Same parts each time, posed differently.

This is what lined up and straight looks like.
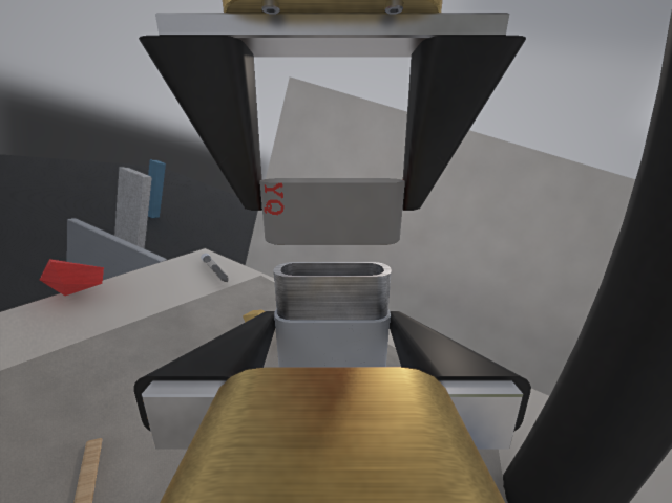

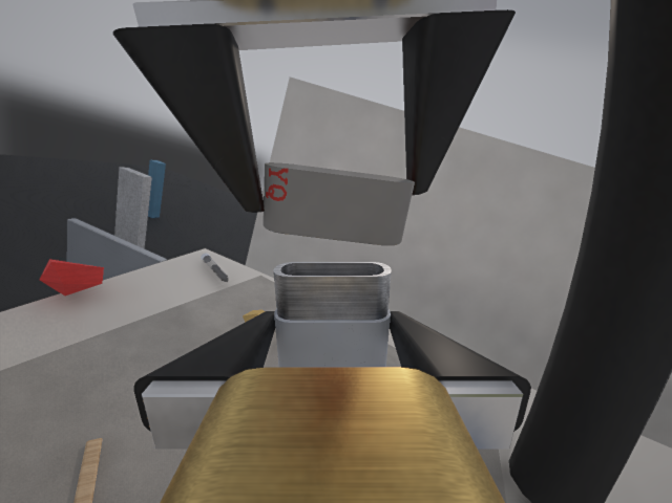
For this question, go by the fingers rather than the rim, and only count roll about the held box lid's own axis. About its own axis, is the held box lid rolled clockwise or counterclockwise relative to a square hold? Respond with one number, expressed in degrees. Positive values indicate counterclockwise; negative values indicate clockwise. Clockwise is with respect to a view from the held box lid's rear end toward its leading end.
-9
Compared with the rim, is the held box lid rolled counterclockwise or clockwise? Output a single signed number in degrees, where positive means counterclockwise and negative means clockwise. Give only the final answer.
-1
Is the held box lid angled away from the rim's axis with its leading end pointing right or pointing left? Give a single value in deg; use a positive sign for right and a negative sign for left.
-7
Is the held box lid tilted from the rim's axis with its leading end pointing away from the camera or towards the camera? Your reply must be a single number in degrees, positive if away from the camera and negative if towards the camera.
1
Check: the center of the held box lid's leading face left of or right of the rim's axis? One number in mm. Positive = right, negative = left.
0.1
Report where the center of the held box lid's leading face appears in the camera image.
[332, 231]
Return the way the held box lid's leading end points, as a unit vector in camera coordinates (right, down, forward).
[-0.12, 0.92, 0.37]

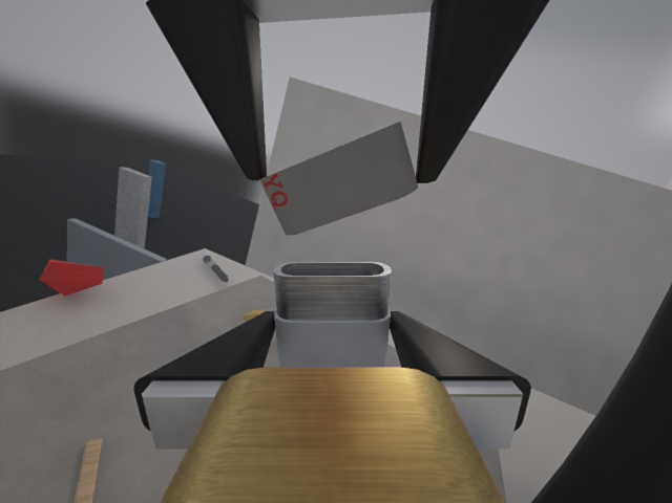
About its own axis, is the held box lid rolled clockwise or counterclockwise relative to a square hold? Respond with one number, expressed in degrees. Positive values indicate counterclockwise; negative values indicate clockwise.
2
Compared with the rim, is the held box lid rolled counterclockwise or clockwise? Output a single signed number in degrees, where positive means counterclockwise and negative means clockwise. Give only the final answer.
-7
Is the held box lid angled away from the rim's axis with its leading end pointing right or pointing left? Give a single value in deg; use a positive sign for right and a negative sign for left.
21
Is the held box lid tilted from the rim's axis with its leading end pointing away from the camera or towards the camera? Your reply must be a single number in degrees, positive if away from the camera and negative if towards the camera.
2
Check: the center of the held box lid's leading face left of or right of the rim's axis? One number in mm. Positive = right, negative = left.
6.3
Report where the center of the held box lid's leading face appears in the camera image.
[348, 210]
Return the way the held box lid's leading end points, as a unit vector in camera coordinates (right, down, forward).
[0.36, 0.87, 0.34]

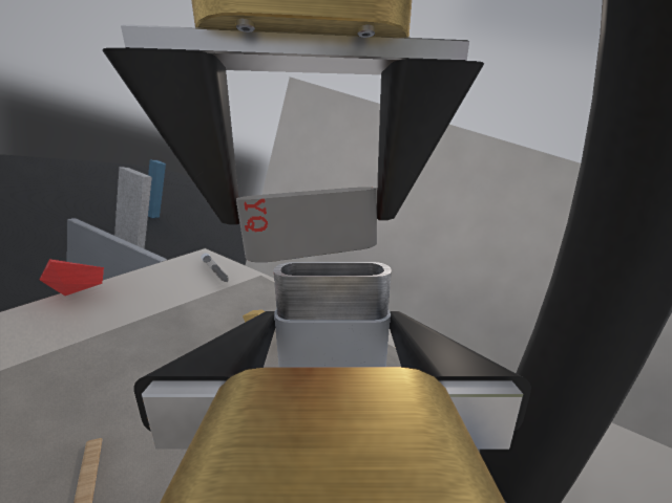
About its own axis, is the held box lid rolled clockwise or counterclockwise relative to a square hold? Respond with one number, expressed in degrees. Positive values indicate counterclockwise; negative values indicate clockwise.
9
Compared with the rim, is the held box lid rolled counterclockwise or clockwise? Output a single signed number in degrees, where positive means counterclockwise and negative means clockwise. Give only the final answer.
15
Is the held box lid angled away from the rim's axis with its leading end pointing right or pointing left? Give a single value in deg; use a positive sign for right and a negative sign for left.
3
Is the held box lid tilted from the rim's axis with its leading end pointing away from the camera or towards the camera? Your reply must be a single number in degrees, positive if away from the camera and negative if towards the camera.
-3
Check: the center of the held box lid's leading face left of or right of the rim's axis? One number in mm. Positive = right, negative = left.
-7.9
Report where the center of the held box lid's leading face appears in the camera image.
[313, 249]
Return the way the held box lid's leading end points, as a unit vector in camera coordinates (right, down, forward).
[0.06, 0.95, 0.30]

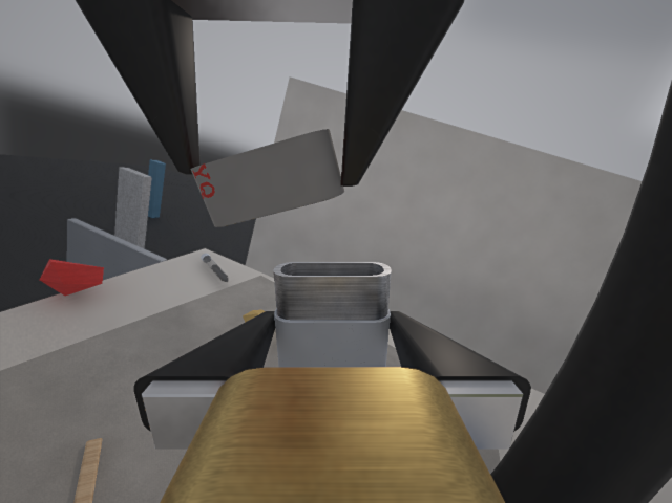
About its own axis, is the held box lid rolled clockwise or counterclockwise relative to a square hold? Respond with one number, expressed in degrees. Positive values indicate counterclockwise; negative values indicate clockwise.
2
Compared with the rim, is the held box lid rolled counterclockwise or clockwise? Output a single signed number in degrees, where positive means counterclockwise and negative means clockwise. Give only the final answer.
-5
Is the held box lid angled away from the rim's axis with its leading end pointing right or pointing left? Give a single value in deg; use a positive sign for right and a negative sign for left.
15
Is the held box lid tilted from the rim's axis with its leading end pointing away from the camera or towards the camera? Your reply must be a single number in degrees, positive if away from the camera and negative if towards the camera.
-2
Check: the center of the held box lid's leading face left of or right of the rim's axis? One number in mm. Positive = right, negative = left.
-21.4
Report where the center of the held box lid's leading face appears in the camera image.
[279, 209]
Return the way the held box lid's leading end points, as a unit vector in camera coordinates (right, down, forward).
[0.26, 0.91, 0.33]

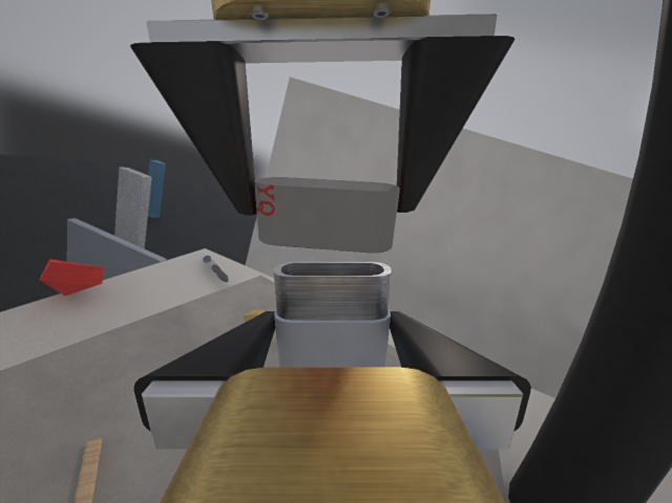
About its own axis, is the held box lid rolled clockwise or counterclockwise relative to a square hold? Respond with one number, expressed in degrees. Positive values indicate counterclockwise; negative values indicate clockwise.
-7
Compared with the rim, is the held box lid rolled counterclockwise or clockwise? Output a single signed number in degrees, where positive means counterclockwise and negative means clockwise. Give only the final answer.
-7
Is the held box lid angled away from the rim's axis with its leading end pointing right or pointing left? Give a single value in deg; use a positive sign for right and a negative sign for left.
-2
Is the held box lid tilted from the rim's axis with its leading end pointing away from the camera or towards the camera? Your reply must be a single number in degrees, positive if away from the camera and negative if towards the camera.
3
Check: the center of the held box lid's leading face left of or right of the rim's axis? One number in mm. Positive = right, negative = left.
-3.1
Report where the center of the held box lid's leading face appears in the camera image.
[325, 240]
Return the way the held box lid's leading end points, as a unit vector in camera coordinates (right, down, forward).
[-0.04, 0.92, 0.40]

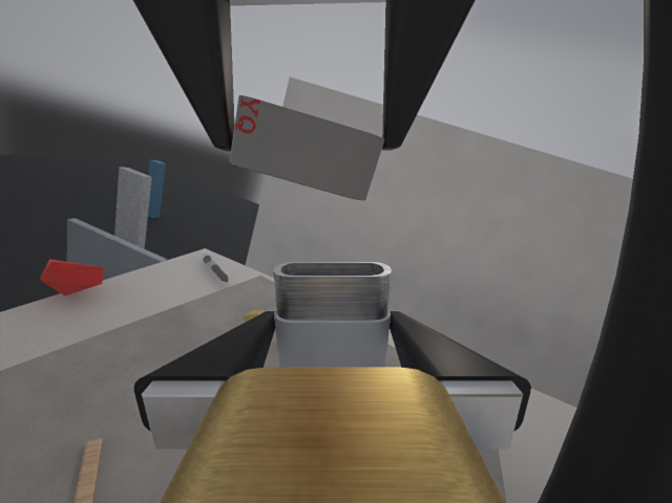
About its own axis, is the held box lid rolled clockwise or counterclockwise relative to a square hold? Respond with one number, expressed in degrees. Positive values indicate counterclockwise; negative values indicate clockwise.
0
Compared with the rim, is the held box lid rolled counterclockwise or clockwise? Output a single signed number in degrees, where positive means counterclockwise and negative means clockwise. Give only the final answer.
-2
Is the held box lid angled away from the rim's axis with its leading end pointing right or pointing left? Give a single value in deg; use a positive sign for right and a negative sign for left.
-15
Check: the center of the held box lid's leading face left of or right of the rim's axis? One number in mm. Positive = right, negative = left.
-12.8
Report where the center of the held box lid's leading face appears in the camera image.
[299, 180]
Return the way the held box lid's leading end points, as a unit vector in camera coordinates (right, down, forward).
[-0.27, 0.90, 0.33]

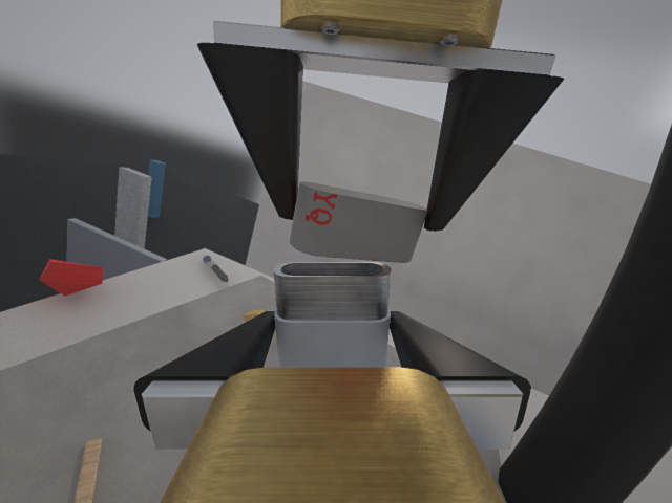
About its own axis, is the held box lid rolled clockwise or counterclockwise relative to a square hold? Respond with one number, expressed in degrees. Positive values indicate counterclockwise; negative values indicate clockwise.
21
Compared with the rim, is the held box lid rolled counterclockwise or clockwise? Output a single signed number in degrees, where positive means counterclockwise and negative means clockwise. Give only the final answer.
21
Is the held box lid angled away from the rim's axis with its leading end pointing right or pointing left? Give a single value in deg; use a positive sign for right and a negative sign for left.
-13
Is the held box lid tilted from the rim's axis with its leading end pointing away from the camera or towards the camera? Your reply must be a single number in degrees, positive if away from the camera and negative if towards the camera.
-1
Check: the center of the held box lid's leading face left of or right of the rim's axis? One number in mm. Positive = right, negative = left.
8.9
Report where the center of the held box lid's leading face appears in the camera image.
[353, 250]
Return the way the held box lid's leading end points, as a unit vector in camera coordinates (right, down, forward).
[-0.22, 0.92, 0.33]
